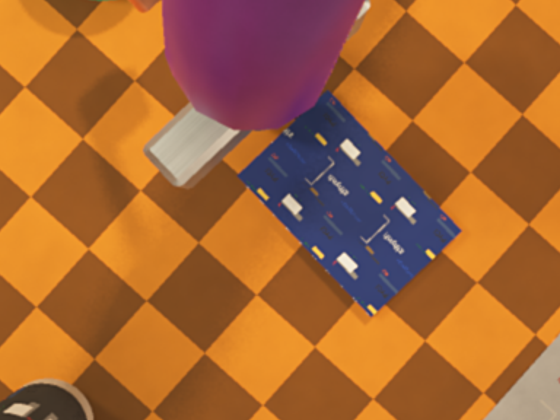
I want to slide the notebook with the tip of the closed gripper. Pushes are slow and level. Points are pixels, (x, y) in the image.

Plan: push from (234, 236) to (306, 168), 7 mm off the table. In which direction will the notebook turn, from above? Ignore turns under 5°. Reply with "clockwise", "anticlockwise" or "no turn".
clockwise
